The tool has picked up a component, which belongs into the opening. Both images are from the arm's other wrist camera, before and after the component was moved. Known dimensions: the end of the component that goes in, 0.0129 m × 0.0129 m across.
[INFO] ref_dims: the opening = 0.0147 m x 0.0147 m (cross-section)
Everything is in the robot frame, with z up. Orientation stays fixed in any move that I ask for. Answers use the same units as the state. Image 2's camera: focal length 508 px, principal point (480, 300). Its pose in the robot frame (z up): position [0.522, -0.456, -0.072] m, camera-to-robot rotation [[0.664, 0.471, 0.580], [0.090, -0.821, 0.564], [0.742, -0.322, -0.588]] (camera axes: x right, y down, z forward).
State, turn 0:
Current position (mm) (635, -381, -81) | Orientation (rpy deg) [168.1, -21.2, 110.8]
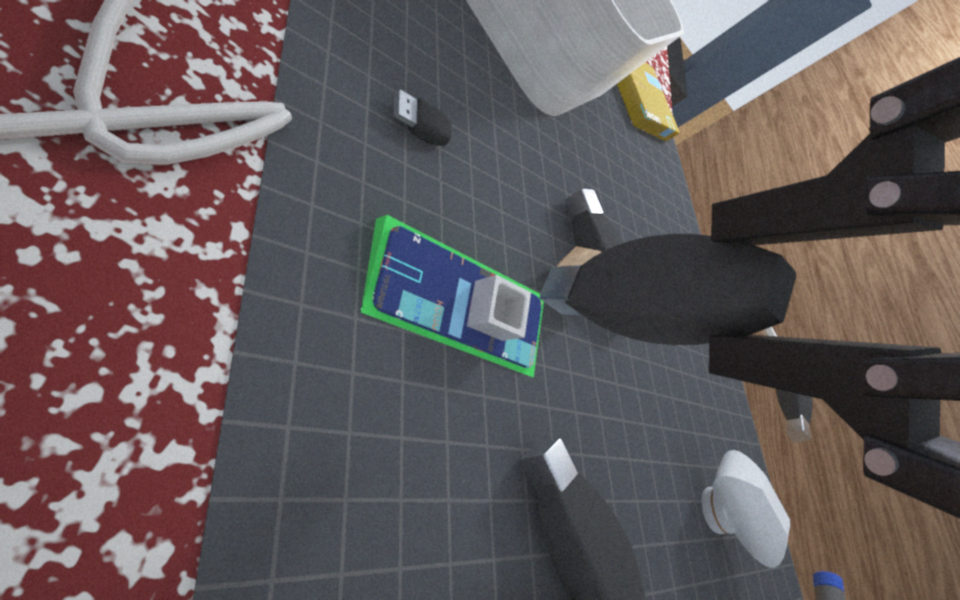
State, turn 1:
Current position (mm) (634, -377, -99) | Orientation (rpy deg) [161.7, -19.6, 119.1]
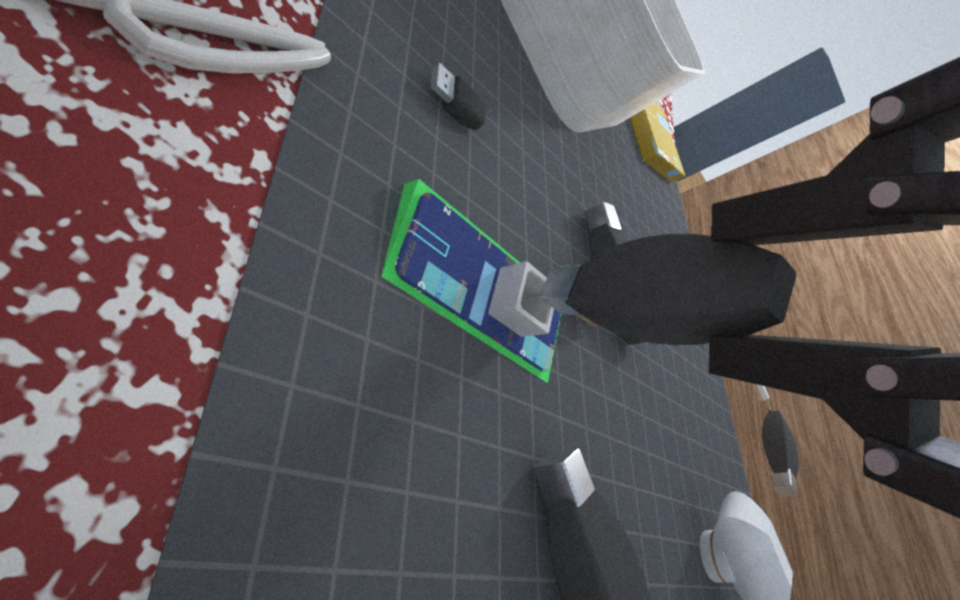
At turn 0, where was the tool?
(635, -381, -81)
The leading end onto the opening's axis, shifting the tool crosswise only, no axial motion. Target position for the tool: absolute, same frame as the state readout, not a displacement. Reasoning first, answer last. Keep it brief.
Now at (634, -377, -99)
Move by (-3, -4, -1)
x: 634 - 3 = 631
y: -377 - 4 = -381
z: -99 - 1 = -100
Answer: (631, -381, -100)
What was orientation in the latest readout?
[161.7, -19.6, 119.1]
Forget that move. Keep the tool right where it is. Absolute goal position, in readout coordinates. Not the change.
(634, -377, -99)
